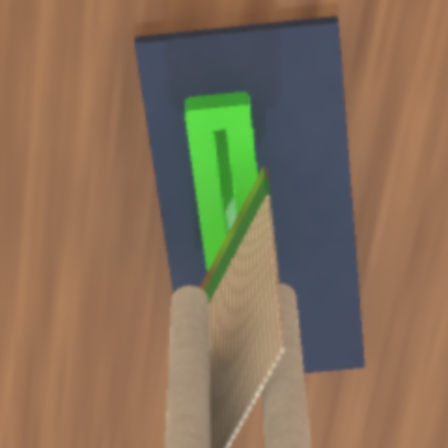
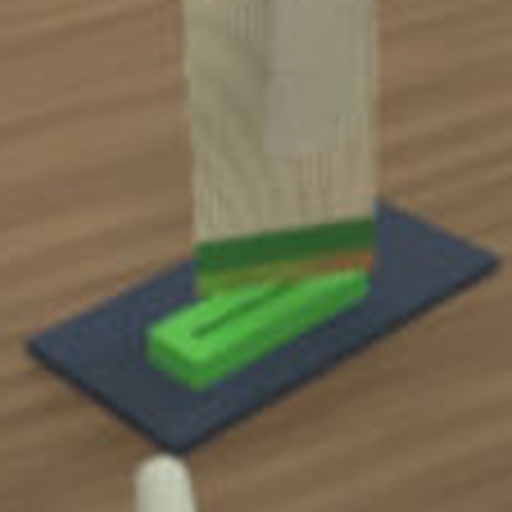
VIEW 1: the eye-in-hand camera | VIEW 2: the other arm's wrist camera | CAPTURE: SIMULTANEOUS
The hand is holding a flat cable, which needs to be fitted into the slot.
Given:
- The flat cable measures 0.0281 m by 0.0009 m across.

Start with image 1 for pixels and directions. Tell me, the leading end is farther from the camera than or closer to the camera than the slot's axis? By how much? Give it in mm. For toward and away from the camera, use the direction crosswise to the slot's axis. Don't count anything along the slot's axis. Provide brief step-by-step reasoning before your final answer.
Image 1: leading end at (231, 231), slot at (228, 203)
Image 2: leading end at (285, 281), slot at (261, 298)
Let g be the gap along the axis, d the offset away from image 1's camera, and s the offset to the right in image 1
s ≈ 0.3 mm
In image 1 it looks 4.9 mm out along the axis: 0.53 g + 0.85 d = 4.9
In image 2 it looks 2.8 mm out along the axis: 0.83 g + 0.37 d + 0.42 s = 2.8
Solving: g = 0.9 mm, d = 5.2 mm
So: 5.2 mm farther
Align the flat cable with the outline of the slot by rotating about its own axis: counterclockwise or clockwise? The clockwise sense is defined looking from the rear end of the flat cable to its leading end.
counterclockwise
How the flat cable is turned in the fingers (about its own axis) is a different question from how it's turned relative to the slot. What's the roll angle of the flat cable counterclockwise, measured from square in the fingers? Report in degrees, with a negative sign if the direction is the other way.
-26
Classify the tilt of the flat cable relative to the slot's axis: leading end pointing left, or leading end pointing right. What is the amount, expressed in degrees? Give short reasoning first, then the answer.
Leading end at (231, 231)
50 mm back along its center line: (239, 419)
If it were straight, that would be at (236, 433)
The difference has a component of 3.9 px right
At about 7.24 px/mm, that's 3.9 / 7.24 = 0.5 mm
Its rear end leans asin(0.5 / 50) = 1° that way, so its leading end points left
So: 1 degree left
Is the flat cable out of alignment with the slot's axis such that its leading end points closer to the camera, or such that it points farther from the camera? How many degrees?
3 degrees farther
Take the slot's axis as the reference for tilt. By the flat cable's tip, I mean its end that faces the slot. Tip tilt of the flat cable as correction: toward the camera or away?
As correction, the tip should be tilted 3° toward the camera.
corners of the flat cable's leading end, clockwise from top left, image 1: (262, 167), (266, 169), (201, 292), (197, 291)
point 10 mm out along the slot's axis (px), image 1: (229, 235)
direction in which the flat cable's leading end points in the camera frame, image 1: [-0.02, -0.37, 0.93]
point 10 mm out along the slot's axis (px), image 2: (262, 243)
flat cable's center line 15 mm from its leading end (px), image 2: (284, 200)
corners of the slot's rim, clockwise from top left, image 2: (188, 332), (320, 261), (330, 266), (198, 338)
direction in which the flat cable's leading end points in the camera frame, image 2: [0.11, 0.87, 0.48]
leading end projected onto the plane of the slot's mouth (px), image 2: (285, 286)
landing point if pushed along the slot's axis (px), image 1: (231, 229)
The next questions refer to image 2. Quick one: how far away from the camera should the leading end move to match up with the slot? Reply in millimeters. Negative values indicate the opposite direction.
-3.8
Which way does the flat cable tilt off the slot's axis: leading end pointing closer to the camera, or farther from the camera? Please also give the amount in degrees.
1 degree farther
